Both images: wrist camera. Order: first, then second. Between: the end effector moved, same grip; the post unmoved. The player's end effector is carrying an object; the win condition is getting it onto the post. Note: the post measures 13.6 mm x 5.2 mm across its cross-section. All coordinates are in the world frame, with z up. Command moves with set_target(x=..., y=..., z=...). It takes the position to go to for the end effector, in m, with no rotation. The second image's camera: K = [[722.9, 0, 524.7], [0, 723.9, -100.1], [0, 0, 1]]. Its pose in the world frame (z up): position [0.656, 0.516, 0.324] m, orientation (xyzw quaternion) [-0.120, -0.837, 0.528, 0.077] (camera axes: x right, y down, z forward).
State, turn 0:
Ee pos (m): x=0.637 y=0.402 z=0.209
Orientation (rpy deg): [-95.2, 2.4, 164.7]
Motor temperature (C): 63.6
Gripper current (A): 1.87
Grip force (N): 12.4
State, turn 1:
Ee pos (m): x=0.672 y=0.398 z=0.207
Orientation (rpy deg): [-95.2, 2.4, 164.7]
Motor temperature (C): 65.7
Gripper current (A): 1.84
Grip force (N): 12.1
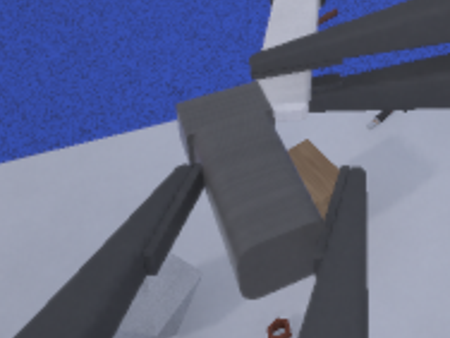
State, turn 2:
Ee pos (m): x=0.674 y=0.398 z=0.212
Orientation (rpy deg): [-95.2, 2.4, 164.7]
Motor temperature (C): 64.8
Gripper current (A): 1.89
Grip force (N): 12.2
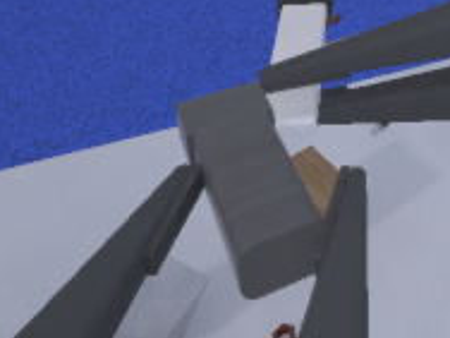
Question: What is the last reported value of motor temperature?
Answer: 64.8 C
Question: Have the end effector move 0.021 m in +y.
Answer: set_target(x=0.674, y=0.419, z=0.212)
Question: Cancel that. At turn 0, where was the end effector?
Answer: x=0.637 y=0.402 z=0.209
